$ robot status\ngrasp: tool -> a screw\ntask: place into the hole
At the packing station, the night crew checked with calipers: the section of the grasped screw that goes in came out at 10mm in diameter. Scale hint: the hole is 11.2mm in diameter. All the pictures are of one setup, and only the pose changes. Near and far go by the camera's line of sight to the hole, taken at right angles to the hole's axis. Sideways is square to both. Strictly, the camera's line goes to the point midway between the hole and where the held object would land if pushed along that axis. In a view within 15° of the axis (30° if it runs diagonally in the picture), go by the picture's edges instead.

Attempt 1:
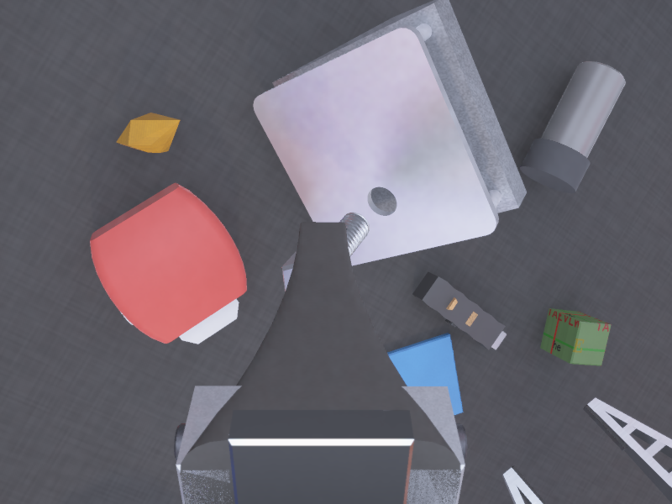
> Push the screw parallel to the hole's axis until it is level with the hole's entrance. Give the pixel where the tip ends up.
(378, 200)

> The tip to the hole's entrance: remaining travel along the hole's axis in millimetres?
17.6 mm

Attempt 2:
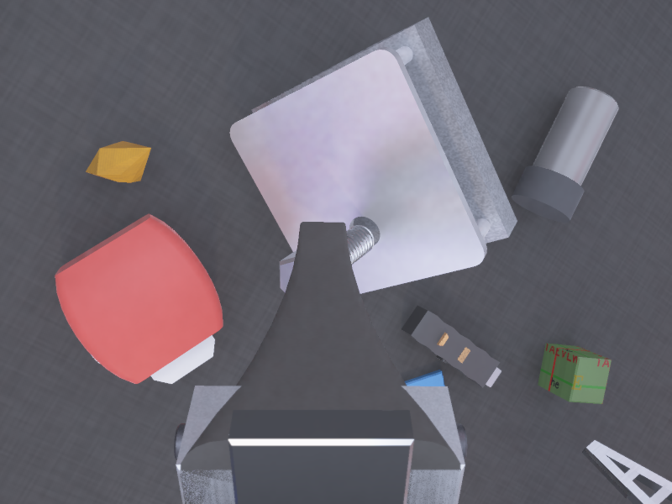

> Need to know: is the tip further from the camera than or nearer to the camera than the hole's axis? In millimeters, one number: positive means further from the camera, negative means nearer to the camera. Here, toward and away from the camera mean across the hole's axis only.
1.5

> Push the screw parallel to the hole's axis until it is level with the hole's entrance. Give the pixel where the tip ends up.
(364, 236)

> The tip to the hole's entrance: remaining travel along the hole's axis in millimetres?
1.4 mm

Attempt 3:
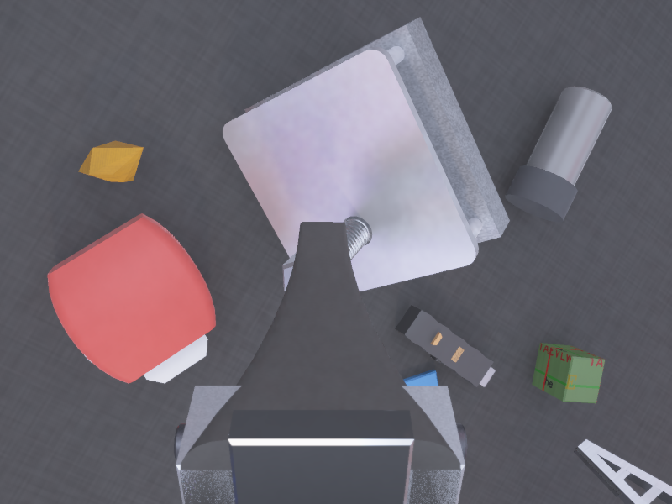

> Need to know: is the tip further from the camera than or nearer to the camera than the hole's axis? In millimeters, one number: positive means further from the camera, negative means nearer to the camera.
0.0

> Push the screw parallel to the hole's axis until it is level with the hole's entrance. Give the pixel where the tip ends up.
(356, 231)

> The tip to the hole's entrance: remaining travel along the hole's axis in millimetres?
0.2 mm

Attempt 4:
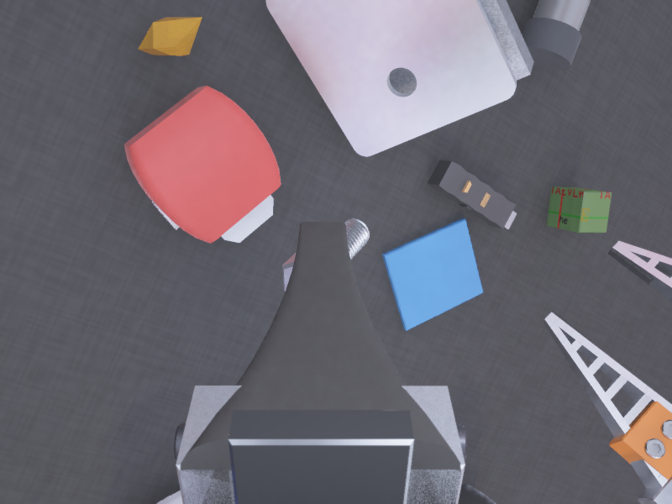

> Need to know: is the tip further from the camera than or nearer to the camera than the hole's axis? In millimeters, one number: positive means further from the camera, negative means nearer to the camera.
26.7

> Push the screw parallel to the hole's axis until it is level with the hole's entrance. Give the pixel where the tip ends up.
(398, 153)

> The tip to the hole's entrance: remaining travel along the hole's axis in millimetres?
53.4 mm

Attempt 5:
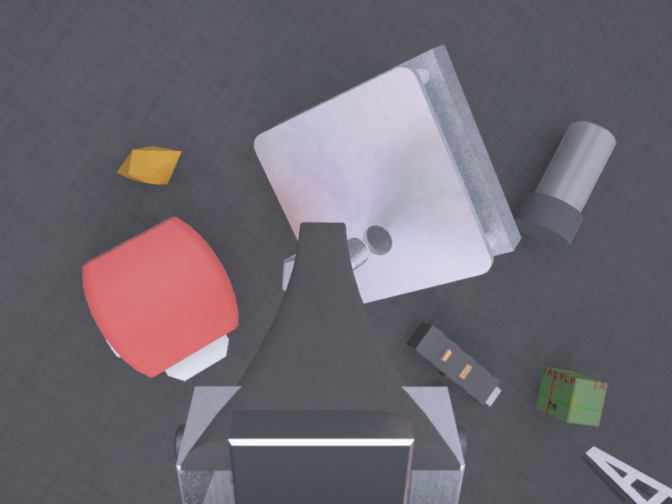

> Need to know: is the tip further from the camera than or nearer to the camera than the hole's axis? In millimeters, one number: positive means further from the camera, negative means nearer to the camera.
1.4

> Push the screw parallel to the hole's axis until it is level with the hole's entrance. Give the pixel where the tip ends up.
(371, 238)

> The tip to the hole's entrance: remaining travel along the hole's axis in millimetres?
11.6 mm

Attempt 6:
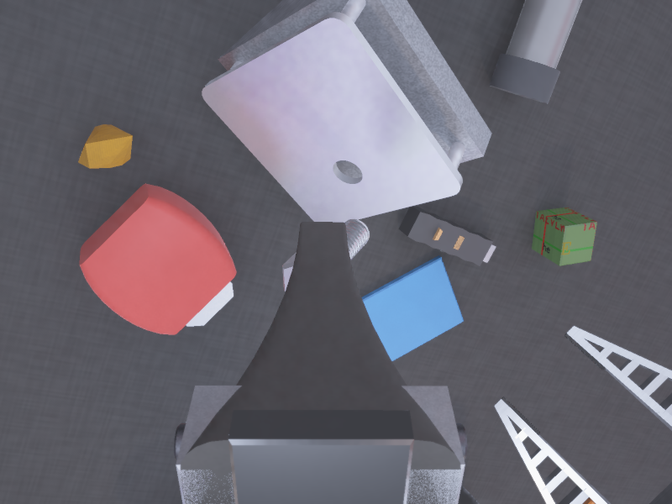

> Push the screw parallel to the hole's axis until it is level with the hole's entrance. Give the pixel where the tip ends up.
(378, 185)

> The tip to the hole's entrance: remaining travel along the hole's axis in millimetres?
21.9 mm

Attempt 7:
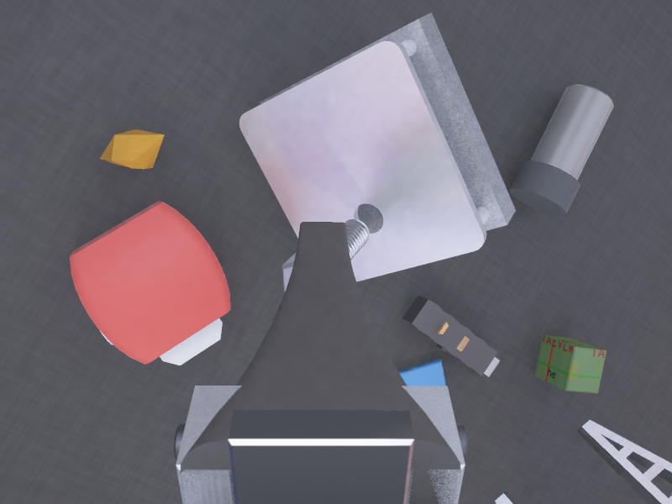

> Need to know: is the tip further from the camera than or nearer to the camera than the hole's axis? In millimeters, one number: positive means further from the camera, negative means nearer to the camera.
0.0

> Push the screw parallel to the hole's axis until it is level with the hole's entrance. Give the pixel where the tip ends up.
(368, 219)

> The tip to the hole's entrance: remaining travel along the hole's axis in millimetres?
9.9 mm

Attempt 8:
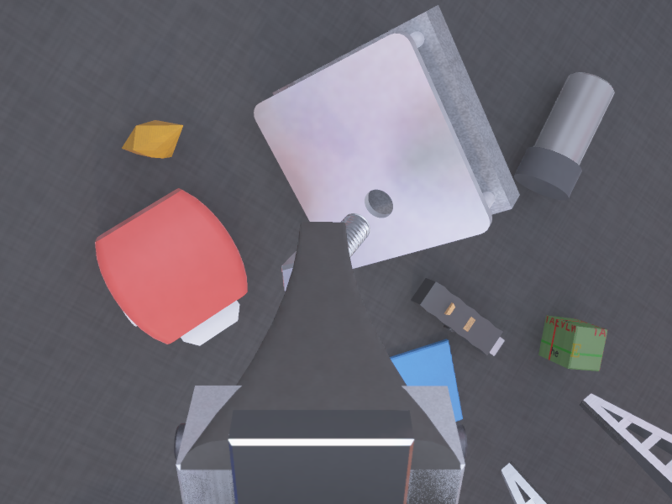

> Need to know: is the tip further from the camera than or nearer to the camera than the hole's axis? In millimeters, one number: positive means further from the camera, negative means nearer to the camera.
-3.3

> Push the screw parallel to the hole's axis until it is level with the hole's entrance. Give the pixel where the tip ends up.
(383, 198)

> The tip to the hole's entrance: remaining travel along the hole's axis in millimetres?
22.1 mm
